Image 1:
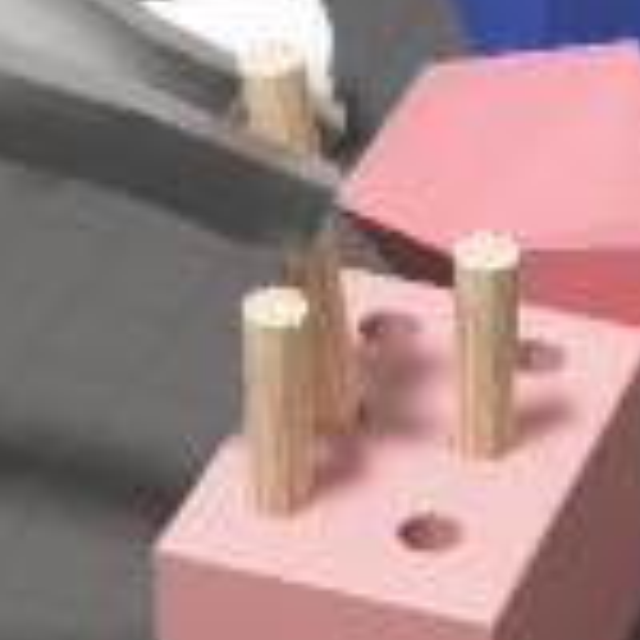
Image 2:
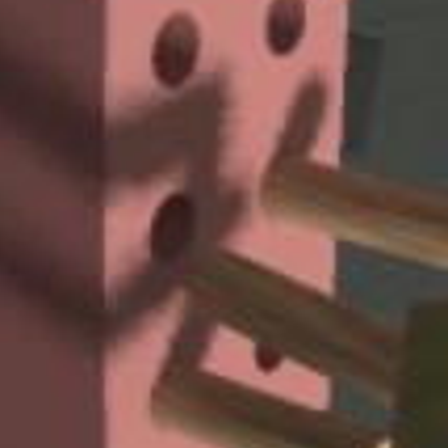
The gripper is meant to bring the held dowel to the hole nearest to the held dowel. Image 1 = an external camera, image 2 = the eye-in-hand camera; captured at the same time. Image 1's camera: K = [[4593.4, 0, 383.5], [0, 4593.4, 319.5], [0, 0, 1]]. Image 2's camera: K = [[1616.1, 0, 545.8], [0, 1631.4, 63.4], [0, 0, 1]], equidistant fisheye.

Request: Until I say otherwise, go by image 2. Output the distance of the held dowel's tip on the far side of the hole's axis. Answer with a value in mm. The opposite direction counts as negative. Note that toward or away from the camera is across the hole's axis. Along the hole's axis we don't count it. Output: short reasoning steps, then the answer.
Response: Image 2: leading end at (197, 273), hole at (173, 229)
Image 1: leading end at (334, 420), hole at (336, 410)
Let g be the gap along the axis, d the offset away from image 2's camera, and s the offset downward in image 2
s ≈ 4.1 mm
In image 2 it looks 4.2 mm out along the axis: 0.8 g + 0.59 d - 0.01 s = 4.2
In image 1 it looks -1.5 mm out along the axis: 0.81 g - 0.43 d - 0.4 s = -1.5
Solving: g = 2.3 mm, d = 4.0 mm
Final answer: 4.0
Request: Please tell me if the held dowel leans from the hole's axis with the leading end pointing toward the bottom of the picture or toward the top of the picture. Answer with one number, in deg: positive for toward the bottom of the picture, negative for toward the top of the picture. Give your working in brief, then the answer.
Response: Leading end at (197, 273)
20 mm back along its center line: (321, 333)
If it were straight, that would be at (334, 316)
The difference has a component of 19.3 px toward the bottom of the picture
At about 8.86 px/mm, that's 19.3 / 8.86 = 2.2 mm
Its rear end leans asin(2.2 / 20) = 6° that way, so its leading end points toward the top of the picture
Final answer: -6
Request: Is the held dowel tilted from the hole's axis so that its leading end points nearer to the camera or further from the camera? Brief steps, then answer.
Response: If it were straight, the held dowel would be seen about 55° from end-on
It's seen about 51° from end-on
Its rear end leans 55 - 51 = 4° nearer to the camera, so its leading end points further from the camera
Final answer: further
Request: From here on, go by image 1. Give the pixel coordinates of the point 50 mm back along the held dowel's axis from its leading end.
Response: (282, 119)
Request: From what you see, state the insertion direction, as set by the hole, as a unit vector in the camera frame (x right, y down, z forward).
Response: [0.00, 0.82, 0.57]
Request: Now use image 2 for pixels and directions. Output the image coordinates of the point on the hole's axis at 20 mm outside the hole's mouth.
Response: (310, 271)
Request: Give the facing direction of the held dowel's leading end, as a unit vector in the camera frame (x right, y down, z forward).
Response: [-0.82, -0.26, 0.50]
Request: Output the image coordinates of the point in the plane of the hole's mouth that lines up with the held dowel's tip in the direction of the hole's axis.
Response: (182, 268)
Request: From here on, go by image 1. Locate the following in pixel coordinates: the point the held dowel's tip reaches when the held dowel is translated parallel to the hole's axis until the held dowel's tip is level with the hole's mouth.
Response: (334, 434)
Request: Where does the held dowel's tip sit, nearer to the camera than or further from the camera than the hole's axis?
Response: nearer
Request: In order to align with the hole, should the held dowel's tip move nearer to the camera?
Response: no
